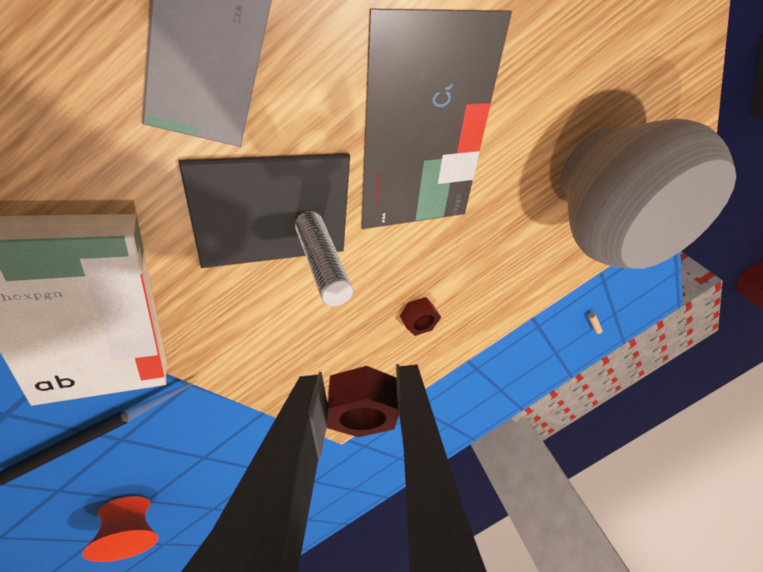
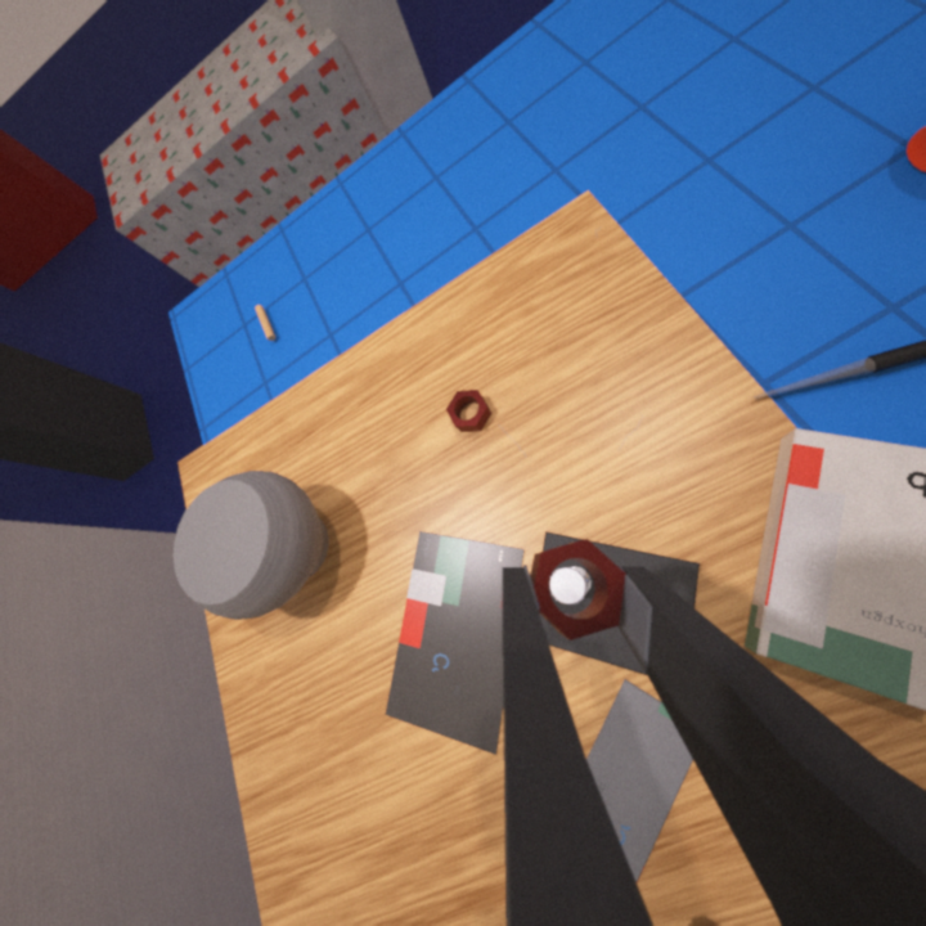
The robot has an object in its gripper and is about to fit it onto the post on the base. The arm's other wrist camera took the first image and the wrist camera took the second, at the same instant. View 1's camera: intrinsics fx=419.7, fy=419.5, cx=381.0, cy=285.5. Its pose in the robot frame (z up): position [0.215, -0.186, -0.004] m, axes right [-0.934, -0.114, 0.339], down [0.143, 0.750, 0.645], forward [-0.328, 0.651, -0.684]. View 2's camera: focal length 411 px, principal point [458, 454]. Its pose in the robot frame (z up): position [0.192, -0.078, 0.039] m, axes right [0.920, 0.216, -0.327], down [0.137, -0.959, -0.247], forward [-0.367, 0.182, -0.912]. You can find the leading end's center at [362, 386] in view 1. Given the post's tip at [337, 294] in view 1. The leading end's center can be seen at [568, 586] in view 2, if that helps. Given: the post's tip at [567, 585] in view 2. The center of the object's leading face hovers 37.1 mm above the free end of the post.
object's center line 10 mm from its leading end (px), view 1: [362, 418]
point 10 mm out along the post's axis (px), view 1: [345, 314]
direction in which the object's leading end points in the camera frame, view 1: [-0.05, -0.71, 0.70]
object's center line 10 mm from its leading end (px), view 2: [578, 588]
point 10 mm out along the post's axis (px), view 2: [564, 587]
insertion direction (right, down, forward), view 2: [0.33, 0.25, 0.91]
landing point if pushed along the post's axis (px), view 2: [577, 581]
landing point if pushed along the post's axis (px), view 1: [329, 300]
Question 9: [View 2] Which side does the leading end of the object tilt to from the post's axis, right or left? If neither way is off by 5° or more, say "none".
left
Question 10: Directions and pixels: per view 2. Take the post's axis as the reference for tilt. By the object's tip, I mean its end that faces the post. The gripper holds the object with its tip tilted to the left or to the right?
The tip is tilted to the left.
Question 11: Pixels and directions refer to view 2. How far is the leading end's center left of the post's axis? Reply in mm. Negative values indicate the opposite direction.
-3.3
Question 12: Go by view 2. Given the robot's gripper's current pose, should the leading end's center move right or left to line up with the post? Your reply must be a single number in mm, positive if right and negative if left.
-3.3
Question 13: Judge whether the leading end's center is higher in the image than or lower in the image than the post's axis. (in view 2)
higher
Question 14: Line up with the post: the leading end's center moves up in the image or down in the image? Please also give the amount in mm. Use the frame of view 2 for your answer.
down, 1.5 mm
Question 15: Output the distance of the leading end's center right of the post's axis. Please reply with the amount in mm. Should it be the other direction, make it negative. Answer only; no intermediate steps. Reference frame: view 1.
-3.4
